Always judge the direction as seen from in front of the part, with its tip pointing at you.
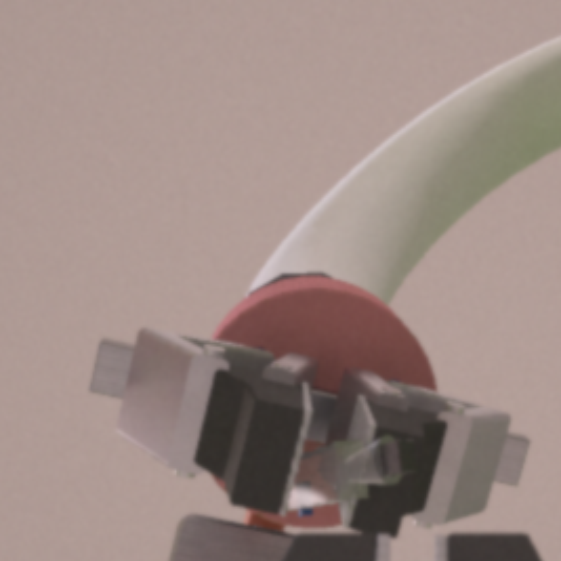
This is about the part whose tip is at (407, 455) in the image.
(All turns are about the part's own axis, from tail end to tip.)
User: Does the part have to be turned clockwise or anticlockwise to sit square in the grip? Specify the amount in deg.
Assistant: Clockwise, 18°
